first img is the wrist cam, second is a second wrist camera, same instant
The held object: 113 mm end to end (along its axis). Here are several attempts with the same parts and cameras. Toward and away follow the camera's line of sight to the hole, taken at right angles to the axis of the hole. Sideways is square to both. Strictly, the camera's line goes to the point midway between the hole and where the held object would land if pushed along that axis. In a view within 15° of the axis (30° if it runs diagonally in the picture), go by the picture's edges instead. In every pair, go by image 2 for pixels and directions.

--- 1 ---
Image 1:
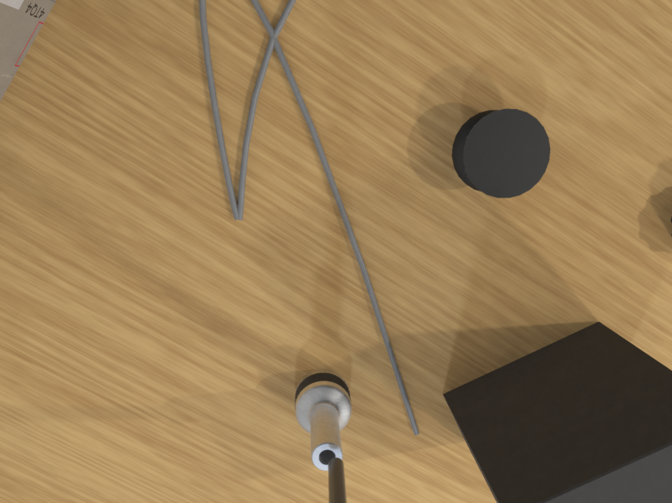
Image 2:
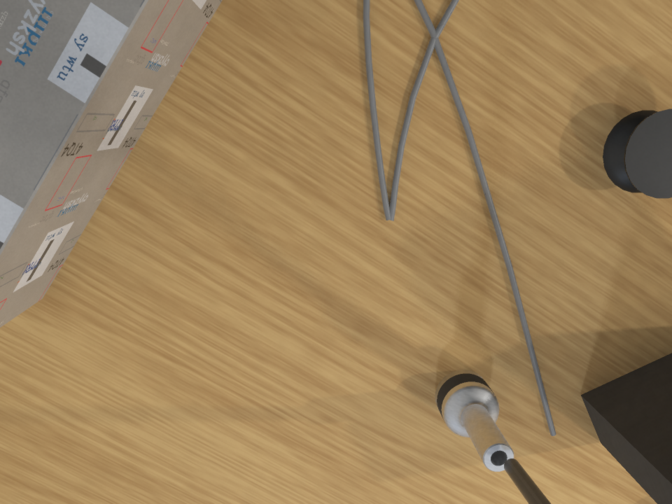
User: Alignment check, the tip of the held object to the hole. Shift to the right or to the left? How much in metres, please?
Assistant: 0.0025 m left

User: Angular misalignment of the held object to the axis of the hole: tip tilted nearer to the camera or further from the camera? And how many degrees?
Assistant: 8.7 degrees further

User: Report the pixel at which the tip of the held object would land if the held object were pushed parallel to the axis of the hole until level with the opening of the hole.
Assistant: (506, 458)

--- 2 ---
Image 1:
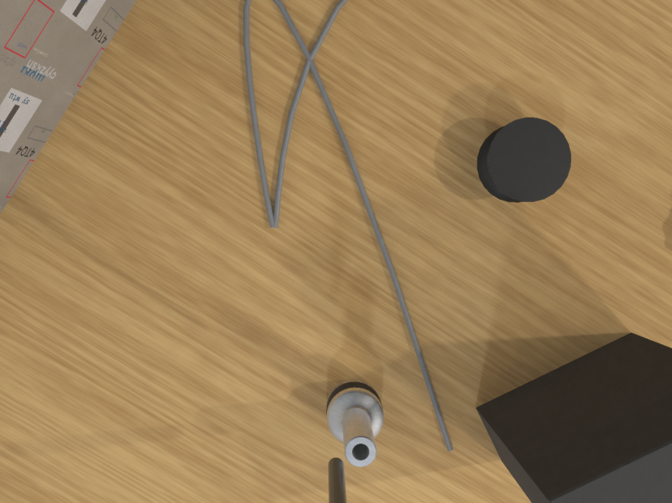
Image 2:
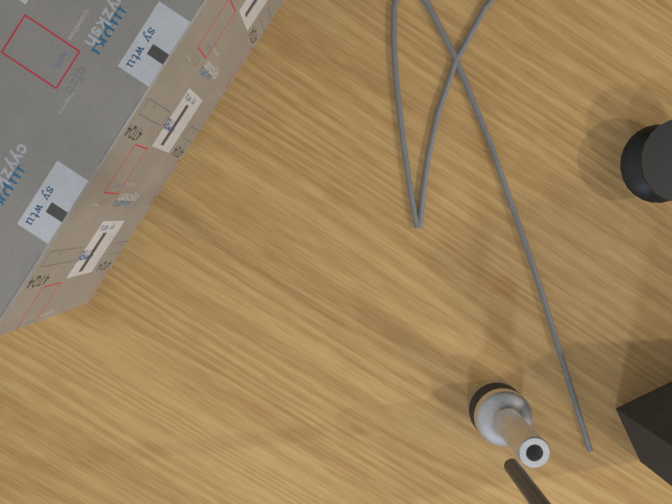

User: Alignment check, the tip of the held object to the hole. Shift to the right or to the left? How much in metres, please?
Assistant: 0.0091 m right

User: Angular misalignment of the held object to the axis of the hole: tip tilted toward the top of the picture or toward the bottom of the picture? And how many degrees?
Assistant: 0.0 degrees

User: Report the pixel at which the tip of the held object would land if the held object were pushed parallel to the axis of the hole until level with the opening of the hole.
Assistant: (509, 463)

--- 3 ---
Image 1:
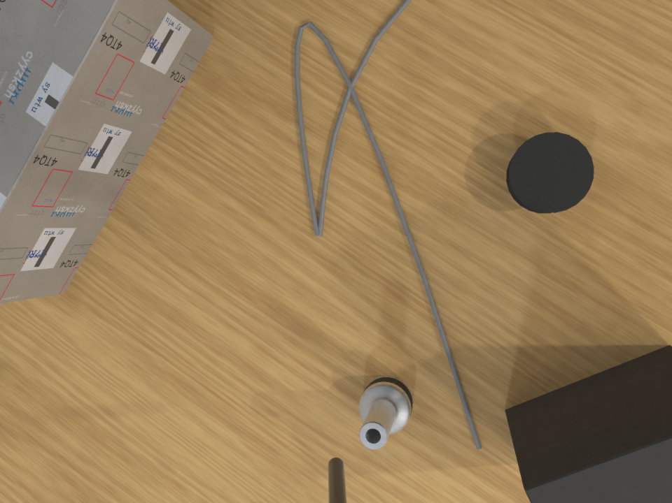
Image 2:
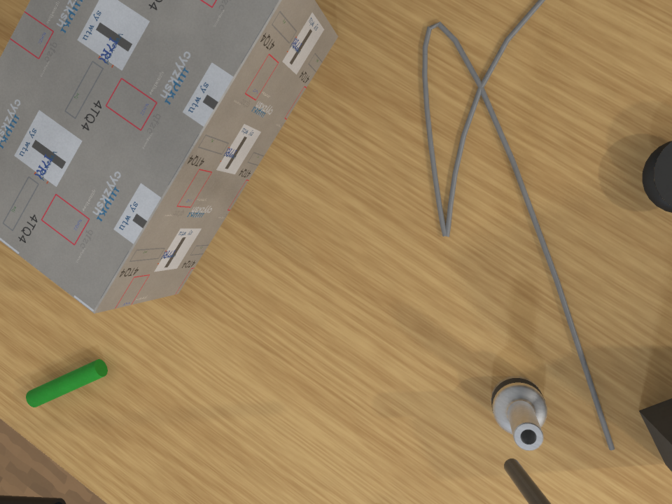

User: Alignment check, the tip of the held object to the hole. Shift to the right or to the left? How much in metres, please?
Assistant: 0.0089 m right

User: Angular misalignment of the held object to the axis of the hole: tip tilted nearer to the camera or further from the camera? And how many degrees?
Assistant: 4.8 degrees nearer

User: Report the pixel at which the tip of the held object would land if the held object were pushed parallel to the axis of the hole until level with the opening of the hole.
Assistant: (505, 436)

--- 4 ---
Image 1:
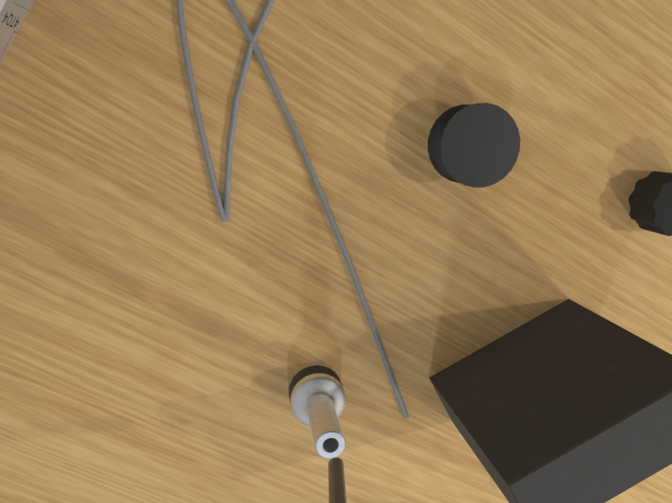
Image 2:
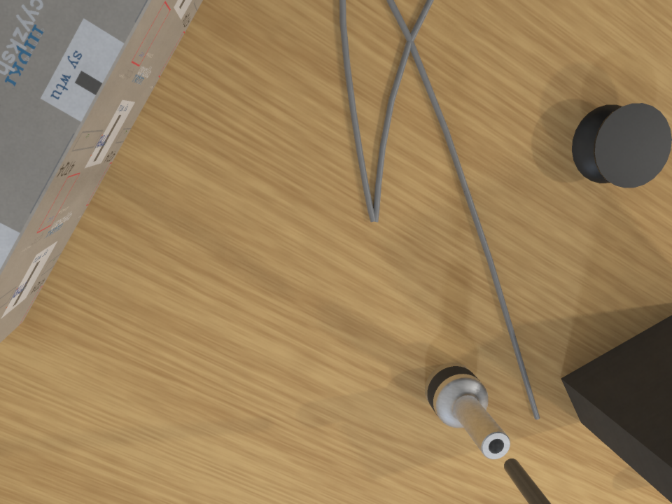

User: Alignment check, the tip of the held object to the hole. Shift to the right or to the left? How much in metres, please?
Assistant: 0.0001 m right

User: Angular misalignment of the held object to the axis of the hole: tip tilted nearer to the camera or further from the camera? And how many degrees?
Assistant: 11.9 degrees further

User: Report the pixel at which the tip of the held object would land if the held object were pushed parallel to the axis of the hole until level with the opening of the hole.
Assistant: (496, 446)

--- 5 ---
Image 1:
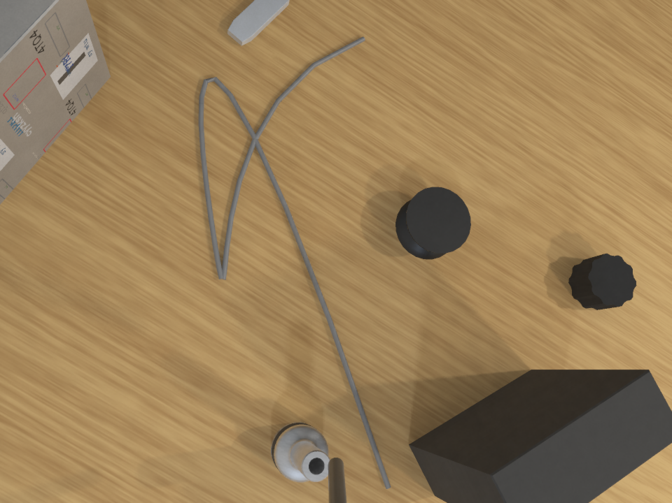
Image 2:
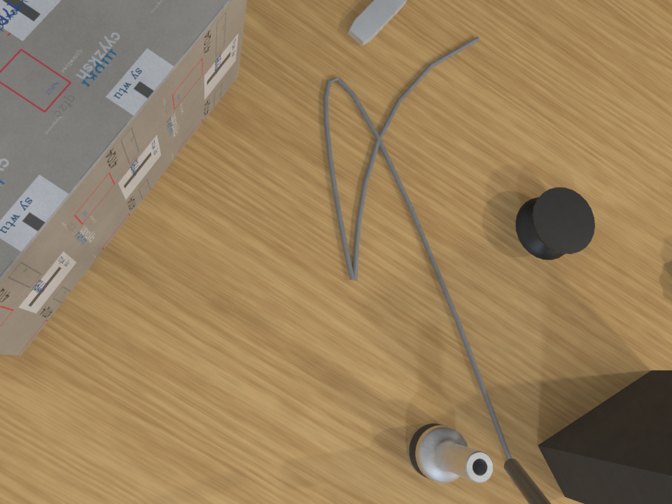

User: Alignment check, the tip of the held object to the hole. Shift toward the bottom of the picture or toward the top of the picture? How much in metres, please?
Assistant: 0.0040 m down

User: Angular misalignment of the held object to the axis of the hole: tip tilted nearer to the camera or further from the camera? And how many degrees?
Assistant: 5.8 degrees further

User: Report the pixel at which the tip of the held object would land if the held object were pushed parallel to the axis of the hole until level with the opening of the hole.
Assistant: (488, 458)
